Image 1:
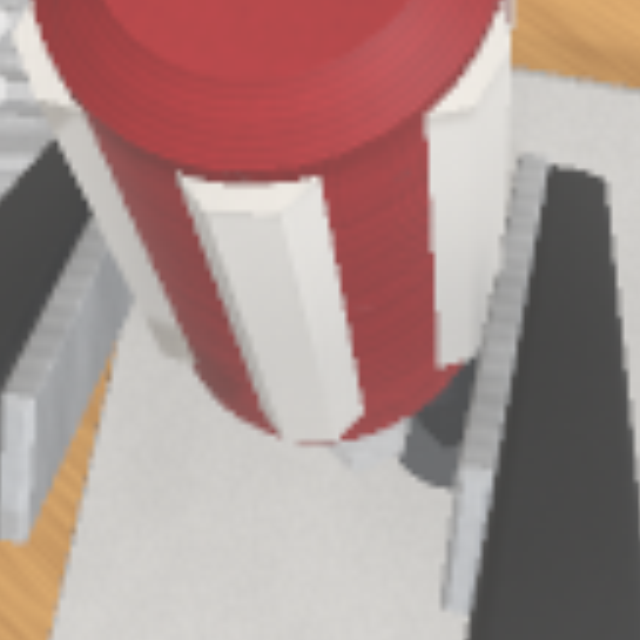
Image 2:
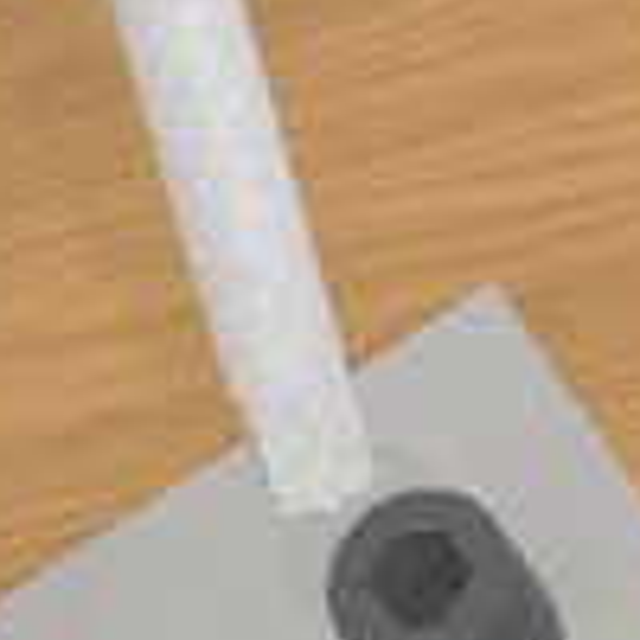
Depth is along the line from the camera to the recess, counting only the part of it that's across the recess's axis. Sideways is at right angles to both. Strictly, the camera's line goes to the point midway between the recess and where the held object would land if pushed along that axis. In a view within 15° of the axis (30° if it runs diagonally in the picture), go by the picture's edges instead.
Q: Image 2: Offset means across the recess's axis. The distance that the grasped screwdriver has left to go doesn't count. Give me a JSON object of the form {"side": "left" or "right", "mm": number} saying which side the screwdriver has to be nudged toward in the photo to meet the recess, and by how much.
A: {"side": "right", "mm": 1.5}
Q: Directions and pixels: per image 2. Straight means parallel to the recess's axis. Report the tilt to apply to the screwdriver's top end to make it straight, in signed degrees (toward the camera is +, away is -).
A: +19°
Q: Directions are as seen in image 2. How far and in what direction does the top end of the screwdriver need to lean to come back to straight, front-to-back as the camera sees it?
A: 19° toward the camera
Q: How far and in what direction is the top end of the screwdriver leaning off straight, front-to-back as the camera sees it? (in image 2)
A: 19° away from the camera
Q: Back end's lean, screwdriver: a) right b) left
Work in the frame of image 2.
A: a
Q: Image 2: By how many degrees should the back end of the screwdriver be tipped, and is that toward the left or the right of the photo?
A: 20°, toward the left.
